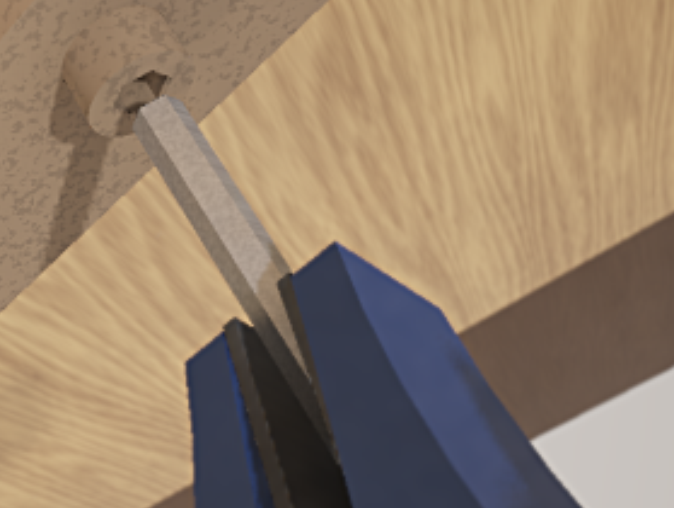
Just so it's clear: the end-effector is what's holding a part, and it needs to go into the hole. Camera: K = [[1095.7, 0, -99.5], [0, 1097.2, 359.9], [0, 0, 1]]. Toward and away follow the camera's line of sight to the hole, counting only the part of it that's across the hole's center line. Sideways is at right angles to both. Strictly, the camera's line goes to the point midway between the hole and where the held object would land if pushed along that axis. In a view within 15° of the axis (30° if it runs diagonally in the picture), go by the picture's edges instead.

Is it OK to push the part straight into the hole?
Yes. It's lined up and straight, so push it straight in.
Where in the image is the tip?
[154, 112]
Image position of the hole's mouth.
[141, 95]
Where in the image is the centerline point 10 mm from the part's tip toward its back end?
[219, 214]
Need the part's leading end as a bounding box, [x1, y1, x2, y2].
[131, 92, 178, 130]
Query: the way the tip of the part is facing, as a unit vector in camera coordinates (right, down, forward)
[-0.34, -0.81, 0.47]
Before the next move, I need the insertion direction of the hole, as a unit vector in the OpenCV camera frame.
[-0.34, -0.81, 0.47]
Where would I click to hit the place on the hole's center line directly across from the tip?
[151, 110]
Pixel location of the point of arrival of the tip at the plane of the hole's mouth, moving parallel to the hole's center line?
[145, 97]
